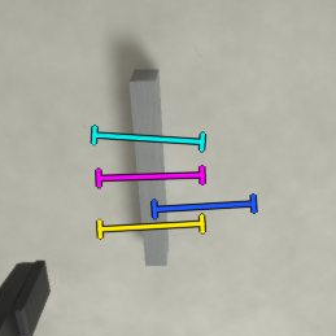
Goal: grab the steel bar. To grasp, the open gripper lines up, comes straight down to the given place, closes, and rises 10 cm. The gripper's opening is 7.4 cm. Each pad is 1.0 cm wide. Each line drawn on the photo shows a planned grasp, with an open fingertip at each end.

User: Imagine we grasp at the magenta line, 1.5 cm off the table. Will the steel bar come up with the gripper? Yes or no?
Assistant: Yes
